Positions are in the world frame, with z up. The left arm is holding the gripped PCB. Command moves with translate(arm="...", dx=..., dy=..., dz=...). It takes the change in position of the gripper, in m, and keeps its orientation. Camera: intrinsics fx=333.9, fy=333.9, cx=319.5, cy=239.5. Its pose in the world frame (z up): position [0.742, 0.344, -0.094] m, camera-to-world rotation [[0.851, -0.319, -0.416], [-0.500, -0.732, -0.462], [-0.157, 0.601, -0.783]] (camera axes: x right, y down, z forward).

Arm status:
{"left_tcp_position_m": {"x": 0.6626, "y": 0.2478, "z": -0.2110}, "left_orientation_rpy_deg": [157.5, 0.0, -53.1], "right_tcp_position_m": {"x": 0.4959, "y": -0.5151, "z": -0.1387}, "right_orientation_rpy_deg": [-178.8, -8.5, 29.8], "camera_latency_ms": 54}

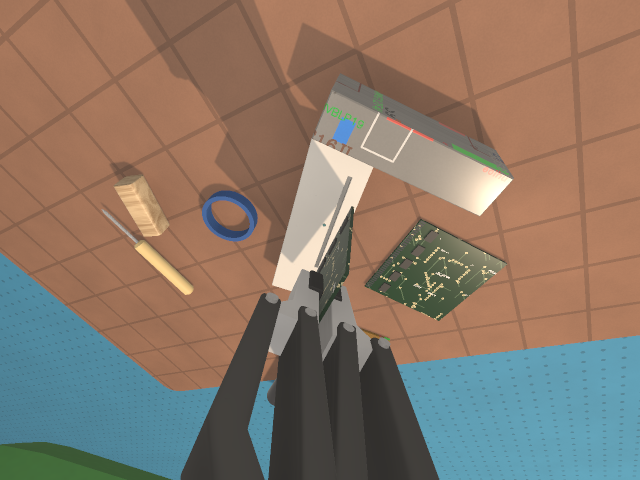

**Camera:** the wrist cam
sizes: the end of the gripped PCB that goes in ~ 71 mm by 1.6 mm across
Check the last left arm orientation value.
[157.5, 0.0, -53.1]
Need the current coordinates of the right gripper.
{"x": 0.4959, "y": -0.5151, "z": -0.1387}
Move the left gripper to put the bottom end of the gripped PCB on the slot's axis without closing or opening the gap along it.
translate(arm="left", dx=0.0062, dy=0.0091, dz=0.0000)
